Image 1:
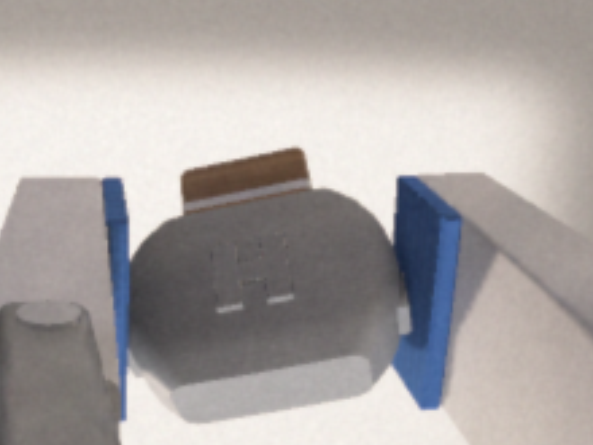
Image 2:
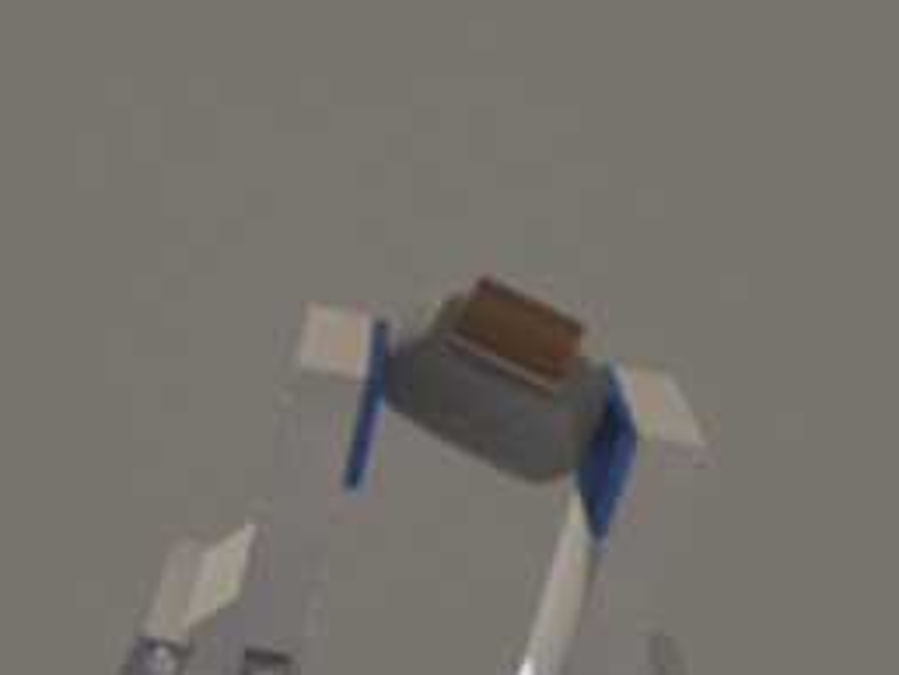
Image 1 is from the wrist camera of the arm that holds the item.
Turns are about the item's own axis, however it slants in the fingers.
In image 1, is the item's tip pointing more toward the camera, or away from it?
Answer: away
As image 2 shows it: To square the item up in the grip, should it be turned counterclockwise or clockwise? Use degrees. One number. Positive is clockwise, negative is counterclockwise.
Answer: -18
